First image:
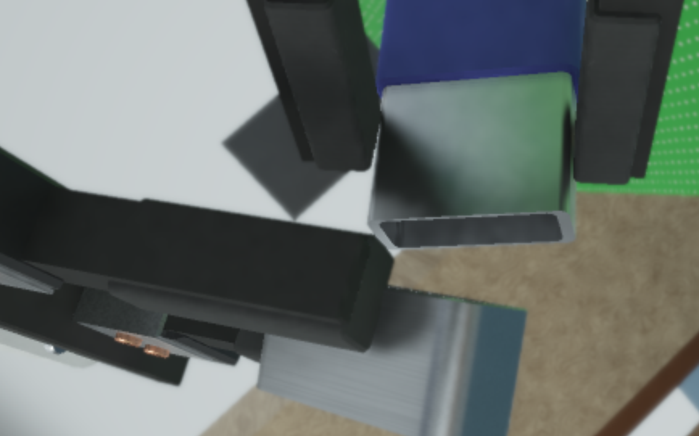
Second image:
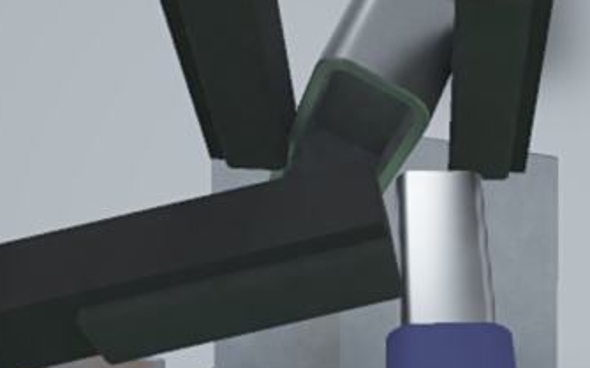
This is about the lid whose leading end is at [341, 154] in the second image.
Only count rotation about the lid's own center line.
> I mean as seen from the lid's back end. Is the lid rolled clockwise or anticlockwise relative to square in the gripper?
Anticlockwise
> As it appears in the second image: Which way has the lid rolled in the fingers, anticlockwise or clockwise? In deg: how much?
Clockwise, 21°
